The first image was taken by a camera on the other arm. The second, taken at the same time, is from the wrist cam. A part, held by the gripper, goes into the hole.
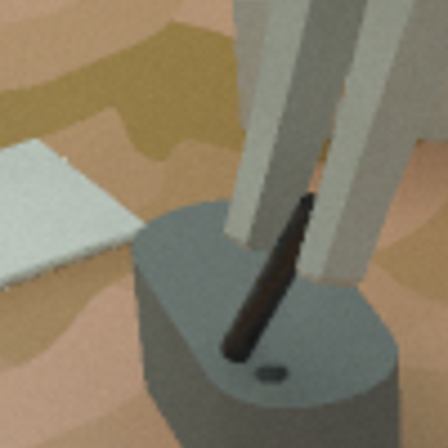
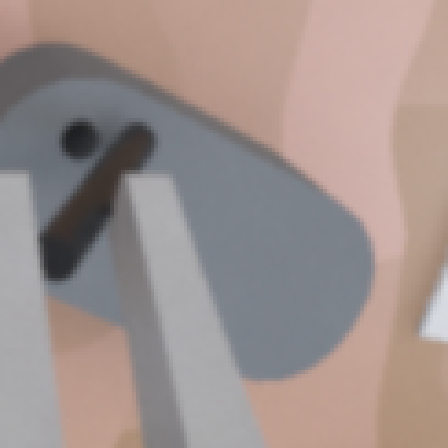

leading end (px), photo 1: [235, 350]
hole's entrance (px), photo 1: [271, 374]
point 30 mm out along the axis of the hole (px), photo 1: [258, 164]
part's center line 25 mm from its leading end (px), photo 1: [306, 224]
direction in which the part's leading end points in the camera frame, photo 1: [-0.43, 0.56, 0.71]
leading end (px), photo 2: [138, 141]
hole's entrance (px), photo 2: [80, 140]
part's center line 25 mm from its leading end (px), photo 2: [65, 241]
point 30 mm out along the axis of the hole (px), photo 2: [155, 253]
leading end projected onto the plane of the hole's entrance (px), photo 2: [135, 138]
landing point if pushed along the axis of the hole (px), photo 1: [235, 357]
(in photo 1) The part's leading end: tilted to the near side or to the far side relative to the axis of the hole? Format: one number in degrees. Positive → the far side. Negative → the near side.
18
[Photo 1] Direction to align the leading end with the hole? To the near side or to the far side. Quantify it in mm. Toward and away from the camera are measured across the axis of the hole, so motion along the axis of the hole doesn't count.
near side, 4.1 mm
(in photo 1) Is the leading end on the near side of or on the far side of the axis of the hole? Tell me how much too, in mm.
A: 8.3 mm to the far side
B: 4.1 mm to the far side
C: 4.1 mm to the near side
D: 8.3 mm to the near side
B
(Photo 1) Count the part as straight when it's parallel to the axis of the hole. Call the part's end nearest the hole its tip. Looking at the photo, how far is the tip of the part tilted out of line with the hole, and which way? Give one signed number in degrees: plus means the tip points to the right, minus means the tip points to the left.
-22°
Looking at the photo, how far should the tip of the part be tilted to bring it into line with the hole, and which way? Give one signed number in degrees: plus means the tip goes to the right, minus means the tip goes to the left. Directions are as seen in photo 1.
22°
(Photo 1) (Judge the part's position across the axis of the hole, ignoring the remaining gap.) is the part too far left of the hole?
yes
